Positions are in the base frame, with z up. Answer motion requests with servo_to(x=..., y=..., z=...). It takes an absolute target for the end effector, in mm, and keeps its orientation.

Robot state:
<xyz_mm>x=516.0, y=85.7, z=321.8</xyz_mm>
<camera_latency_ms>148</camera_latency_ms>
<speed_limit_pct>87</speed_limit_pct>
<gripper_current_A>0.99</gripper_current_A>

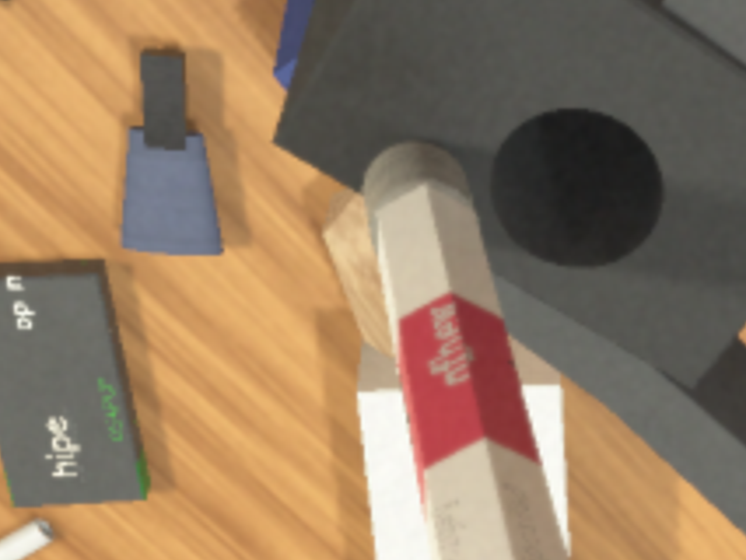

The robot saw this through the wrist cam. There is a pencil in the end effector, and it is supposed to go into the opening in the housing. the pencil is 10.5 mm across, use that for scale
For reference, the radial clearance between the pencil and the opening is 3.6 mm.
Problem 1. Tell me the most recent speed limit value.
87%
